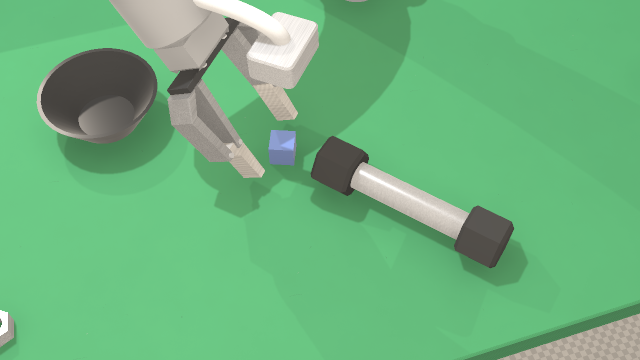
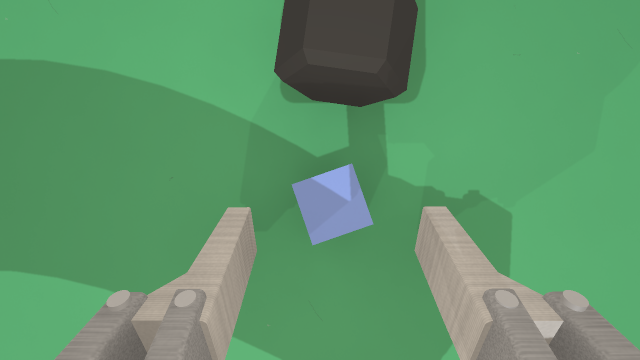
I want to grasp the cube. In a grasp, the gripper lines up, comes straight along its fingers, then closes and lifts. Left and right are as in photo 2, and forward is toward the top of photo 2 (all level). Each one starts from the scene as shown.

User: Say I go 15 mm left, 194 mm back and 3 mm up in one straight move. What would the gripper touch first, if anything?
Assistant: The bowl

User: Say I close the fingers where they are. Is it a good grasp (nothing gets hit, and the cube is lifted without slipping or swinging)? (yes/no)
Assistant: yes

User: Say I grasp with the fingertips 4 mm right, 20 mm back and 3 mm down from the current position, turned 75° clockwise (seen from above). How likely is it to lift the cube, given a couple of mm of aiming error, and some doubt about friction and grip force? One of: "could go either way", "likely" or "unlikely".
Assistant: unlikely
